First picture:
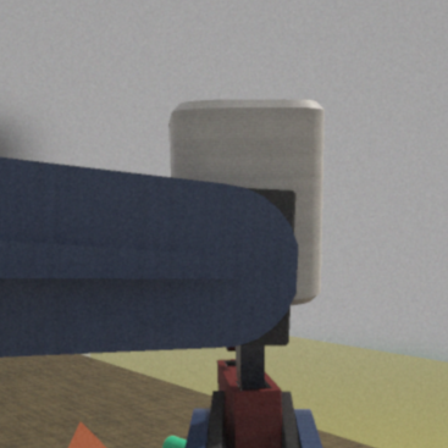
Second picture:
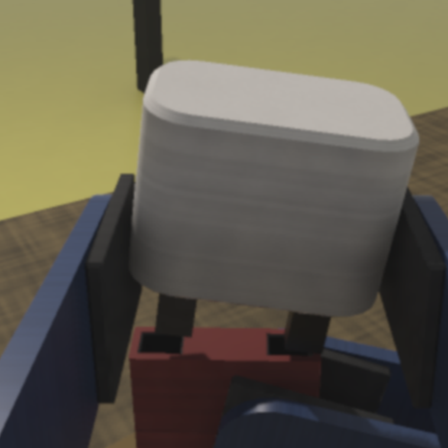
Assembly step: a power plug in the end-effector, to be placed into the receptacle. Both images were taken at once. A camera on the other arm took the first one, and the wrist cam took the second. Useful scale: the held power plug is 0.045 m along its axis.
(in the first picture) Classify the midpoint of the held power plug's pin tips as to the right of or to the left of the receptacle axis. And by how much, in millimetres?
left, 1 mm
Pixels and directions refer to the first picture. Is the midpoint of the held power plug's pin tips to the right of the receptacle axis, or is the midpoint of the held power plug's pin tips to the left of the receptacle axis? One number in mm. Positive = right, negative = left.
-1
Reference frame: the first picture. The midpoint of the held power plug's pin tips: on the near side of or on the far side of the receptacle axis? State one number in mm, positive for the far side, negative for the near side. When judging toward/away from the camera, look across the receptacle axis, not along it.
-2
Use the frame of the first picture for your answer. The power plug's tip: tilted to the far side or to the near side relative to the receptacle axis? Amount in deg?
far side, 8.2°
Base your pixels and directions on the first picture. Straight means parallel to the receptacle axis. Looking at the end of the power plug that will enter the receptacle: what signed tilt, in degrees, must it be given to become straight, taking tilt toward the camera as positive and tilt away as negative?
8.2°
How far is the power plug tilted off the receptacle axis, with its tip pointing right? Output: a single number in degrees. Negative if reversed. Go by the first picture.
-0.6
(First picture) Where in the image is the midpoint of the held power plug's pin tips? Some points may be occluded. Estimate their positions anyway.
(241, 364)
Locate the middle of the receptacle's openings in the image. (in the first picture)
(244, 372)
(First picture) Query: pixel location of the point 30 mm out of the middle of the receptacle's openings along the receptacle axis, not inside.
(241, 213)
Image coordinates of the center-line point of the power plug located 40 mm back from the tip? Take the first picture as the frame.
(238, 140)
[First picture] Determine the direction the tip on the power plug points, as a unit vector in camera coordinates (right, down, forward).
[0.02, 0.96, 0.27]
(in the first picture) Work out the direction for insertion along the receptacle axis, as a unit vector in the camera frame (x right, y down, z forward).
[0.03, 0.99, 0.13]
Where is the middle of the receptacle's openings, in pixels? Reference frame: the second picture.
(225, 343)
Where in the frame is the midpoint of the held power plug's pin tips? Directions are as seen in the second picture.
(238, 337)
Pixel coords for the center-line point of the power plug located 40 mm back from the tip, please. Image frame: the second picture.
(276, 126)
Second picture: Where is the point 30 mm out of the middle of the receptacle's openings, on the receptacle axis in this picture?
(222, 191)
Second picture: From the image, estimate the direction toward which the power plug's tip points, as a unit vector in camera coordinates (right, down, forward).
[-0.13, 0.90, 0.41]
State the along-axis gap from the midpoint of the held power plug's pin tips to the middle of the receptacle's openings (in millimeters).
2 mm
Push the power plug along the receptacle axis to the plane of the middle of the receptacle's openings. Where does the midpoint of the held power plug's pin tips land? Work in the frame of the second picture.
(238, 347)
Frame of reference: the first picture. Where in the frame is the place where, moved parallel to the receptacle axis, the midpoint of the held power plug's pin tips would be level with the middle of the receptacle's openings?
(241, 375)
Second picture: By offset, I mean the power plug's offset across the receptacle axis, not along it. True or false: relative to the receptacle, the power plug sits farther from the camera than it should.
False
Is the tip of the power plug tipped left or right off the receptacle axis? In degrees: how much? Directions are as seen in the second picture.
left, 8.2°
